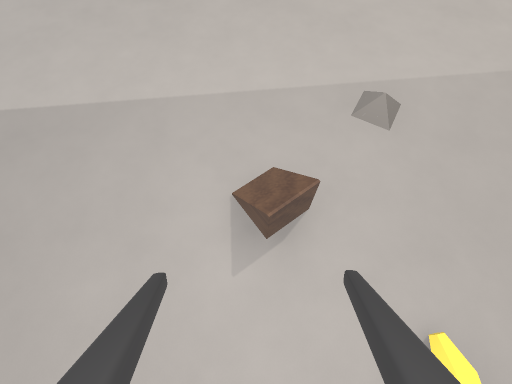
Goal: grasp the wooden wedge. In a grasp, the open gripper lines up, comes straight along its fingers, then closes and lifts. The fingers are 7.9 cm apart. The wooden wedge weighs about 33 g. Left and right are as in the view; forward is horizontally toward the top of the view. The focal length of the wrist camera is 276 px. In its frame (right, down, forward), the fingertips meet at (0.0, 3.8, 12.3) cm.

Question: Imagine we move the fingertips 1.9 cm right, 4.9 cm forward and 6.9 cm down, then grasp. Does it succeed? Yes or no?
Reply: No

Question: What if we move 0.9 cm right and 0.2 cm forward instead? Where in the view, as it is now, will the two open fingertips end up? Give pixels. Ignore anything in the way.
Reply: (188, 275) and (364, 272)

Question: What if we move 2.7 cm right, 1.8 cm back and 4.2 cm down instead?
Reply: (232, 325) and (375, 323)
